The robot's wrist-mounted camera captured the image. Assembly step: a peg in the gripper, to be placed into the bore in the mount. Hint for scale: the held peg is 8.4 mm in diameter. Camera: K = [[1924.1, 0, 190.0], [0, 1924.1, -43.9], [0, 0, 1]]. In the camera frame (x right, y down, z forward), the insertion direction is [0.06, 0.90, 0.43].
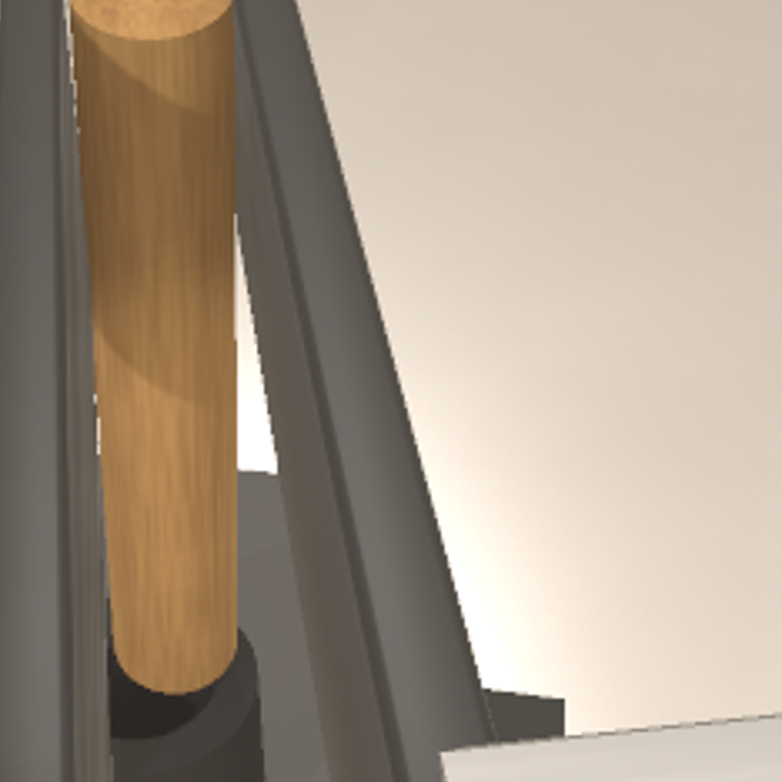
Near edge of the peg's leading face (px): [180, 689]
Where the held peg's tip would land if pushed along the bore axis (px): [177, 662]
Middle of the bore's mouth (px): [139, 678]
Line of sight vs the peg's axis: 34 degrees
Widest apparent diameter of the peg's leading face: 100 px
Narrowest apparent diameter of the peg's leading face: 88 px
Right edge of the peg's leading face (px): [225, 639]

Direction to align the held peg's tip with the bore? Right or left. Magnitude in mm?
Left, 2.6 mm

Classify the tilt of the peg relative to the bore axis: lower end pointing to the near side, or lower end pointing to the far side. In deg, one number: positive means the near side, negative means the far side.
-11

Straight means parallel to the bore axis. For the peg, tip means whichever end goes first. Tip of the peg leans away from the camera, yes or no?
Yes

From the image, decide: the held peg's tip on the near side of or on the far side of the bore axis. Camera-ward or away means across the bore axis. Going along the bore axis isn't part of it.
Far side

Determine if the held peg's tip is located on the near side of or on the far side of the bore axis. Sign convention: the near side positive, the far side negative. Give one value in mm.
-1.0
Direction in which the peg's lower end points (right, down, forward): [0.02, 0.80, 0.60]
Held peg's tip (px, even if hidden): [175, 644]
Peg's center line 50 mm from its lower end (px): [155, 83]

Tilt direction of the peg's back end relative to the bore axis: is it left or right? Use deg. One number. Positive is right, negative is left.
2

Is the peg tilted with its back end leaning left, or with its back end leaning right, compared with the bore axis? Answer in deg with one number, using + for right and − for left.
2
